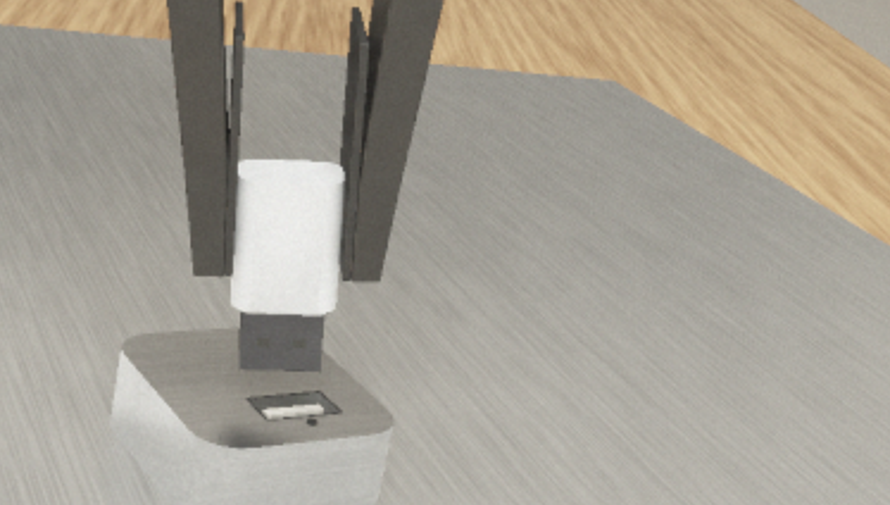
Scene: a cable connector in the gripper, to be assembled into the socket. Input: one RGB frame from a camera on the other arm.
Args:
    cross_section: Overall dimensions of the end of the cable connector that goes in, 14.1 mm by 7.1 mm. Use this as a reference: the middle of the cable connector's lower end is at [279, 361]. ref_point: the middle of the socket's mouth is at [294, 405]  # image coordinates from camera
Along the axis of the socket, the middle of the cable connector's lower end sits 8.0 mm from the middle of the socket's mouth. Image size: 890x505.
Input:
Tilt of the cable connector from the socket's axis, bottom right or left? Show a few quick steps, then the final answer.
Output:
Bottom at [279, 361]
30 mm back along its center line: [289, 203]
If it were straight, that would be at [309, 201]
The difference has a component of 19.0 px left
At about 5.95 px/mm, that's 19.0 / 5.95 = 3.2 mm
Its upper end leans asin(3.2 / 30) = 6° that way, so its bottom points right
=> right
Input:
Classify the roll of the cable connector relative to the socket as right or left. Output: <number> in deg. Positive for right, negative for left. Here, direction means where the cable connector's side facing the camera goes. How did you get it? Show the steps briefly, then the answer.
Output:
Across its bottom, its midline runs from [238, 360] to [319, 362]
Matched to the socket, that would run from [242, 369] to [314, 354]
So it's rolled about 26° left
=> -26
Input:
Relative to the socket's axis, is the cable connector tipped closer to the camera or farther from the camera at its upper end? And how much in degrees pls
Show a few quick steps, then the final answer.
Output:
If it were straight, the cable connector would be seen about 65° from end-on
It's seen about 61° from end-on
Its upper end leans 65 - 61 = 4° closer to the camera, so its bottom points farther from the camera
=> 4° closer
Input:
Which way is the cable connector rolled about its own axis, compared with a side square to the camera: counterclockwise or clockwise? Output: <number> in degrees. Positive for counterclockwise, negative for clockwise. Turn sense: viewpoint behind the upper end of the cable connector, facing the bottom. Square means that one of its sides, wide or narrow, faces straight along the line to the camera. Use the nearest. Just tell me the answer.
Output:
3
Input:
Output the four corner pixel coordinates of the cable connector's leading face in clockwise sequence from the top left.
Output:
[238, 350], [318, 353], [320, 372], [238, 370]
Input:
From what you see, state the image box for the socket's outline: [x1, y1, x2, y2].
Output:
[248, 392, 339, 419]
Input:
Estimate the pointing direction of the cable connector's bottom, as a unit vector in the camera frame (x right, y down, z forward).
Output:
[-0.08, 0.93, 0.37]
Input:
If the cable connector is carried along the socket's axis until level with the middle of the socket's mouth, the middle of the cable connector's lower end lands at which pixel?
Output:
[271, 402]
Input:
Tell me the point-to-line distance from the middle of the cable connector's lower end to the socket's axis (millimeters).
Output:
4.1
